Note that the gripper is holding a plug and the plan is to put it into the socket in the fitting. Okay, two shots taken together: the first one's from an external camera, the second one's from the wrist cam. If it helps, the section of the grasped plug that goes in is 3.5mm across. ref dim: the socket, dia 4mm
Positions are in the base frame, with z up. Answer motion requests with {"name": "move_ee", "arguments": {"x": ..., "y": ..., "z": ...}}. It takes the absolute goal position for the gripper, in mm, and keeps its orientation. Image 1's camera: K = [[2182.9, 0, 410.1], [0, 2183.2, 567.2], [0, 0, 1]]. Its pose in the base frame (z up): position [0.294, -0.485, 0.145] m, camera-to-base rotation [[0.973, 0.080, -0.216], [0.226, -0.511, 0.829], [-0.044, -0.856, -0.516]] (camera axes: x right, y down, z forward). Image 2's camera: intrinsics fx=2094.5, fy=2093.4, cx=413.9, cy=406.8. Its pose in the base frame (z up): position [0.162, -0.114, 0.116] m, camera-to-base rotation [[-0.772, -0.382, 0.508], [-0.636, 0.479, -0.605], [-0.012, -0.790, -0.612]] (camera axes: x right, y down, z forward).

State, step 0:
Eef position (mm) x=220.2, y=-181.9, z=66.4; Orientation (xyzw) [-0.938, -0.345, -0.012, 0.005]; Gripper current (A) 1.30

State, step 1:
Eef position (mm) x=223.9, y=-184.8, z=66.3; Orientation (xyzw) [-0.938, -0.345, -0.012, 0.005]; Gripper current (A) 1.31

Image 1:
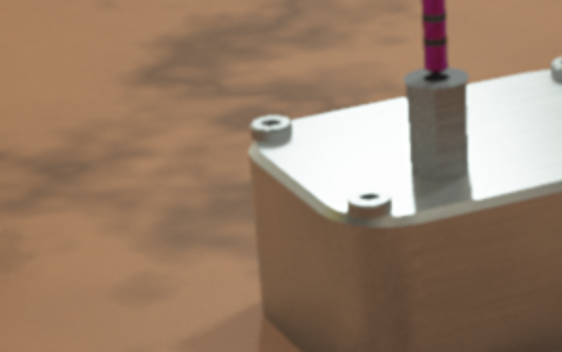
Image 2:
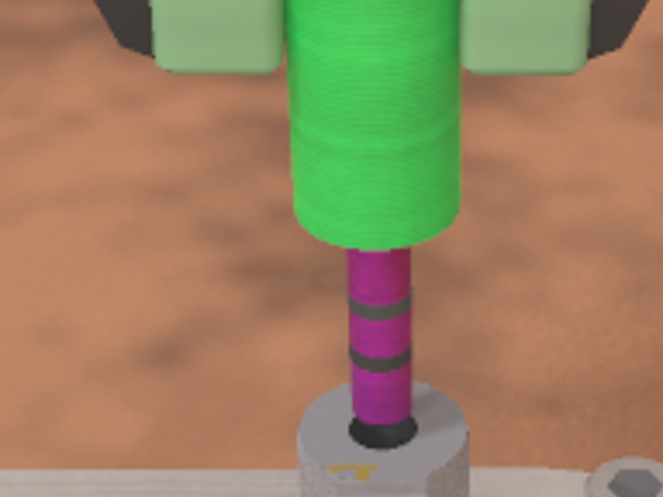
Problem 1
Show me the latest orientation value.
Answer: [-0.938, -0.345, -0.012, 0.005]

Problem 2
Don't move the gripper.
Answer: {"name": "move_ee", "arguments": {"x": 223.9, "y": -184.8, "z": 66.3}}

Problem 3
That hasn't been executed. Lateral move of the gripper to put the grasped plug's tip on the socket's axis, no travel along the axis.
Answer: {"name": "move_ee", "arguments": {"x": 223.8, "y": -184.7, "z": 66.3}}
